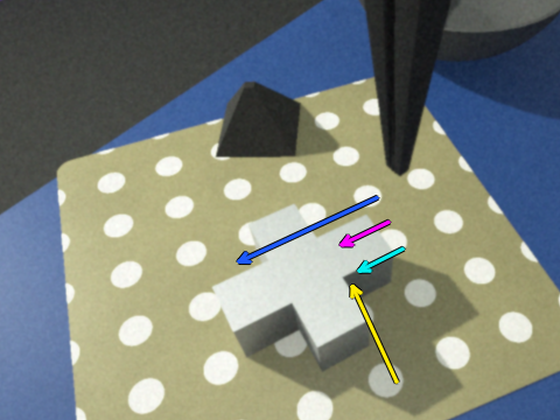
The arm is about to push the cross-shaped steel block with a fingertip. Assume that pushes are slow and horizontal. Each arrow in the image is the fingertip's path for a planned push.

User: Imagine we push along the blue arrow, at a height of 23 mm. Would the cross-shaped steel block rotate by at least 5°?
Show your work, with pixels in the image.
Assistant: The push goes from (376, 197) to (239, 261).
In the image, it goes mostly left.
The center of mass is at (307, 284). Projected to the push's height, it's at (306, 279).
The push's line passes above the center of mass.
Pushing left, above the center of mass, turns it counterclockwise.
Answer: Yes
